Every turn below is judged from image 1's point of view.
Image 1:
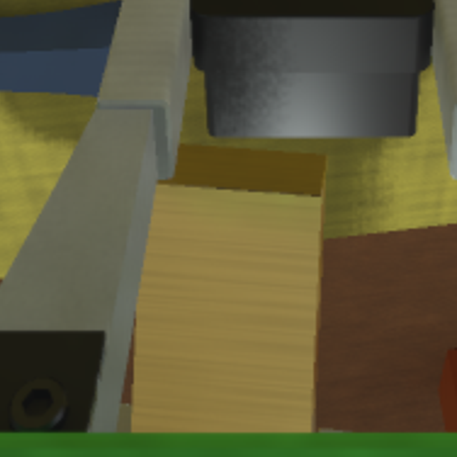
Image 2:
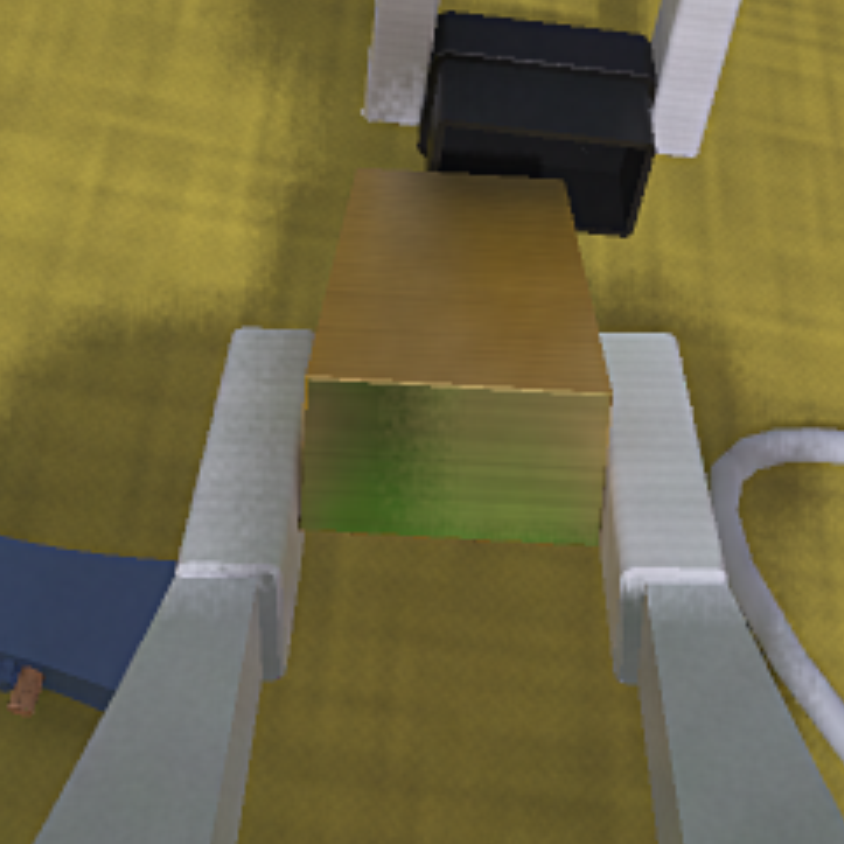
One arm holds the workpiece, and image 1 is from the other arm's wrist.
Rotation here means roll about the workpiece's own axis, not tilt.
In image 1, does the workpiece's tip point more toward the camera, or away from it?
Toward
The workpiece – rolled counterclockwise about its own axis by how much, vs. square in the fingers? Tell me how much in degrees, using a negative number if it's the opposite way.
3
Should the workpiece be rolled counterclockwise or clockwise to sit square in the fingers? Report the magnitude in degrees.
3° clockwise
